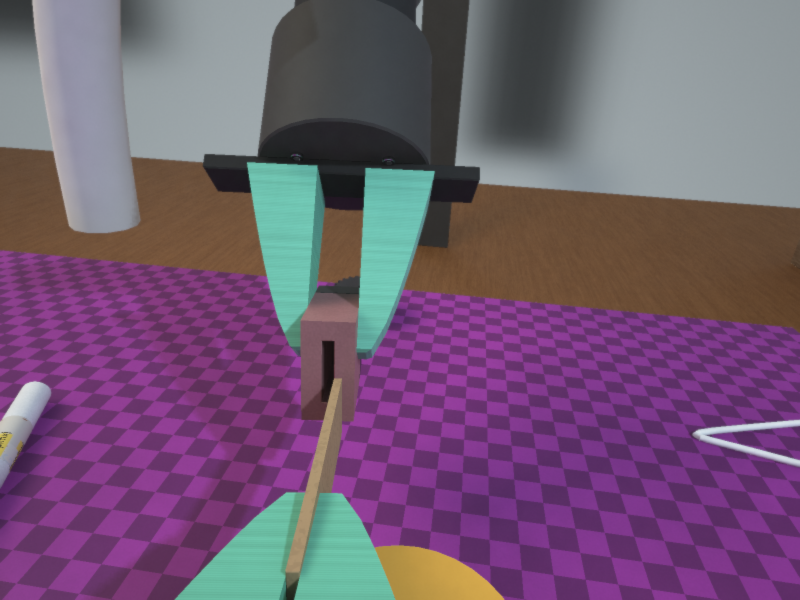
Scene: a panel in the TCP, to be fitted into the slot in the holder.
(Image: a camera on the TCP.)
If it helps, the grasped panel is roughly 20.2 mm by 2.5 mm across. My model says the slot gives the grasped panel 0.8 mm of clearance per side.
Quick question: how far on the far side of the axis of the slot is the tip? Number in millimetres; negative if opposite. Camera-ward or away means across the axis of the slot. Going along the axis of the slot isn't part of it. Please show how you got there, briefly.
Tip at (338, 406), slot at (327, 372)
Gap along the axis ≈ 2.3 mm
Pushed straight in, it lands at (338, 403)
Its miss has a component of 27.6 px away from the camera
Scale that way ≈ 2.77 px/mm
Offset = 27.6 / 2.77 = 10.0 mm
So: 10.0
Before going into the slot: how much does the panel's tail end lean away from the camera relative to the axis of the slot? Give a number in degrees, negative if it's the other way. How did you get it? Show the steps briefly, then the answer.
Tip at (338, 406)
30 mm back along its center line: (327, 458)
If it were straight, that would be at (327, 458)
The difference has a component of 0.0 px toward the camera
At about 3.21 px/mm, that's 0.0 / 3.21 = 0.0 mm
Its tail end leans asin(0.0 / 30) = 0° that way
So: 0
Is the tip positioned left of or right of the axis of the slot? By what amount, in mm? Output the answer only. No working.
Right, 5.9 mm
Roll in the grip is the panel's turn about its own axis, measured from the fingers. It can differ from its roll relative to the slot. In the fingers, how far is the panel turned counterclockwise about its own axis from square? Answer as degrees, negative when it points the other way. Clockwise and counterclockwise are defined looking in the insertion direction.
0
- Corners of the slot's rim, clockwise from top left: (321, 341), (334, 341), (333, 402), (321, 402)
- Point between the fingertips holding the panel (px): (315, 518)
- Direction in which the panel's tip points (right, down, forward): [-0.02, -0.28, 0.96]
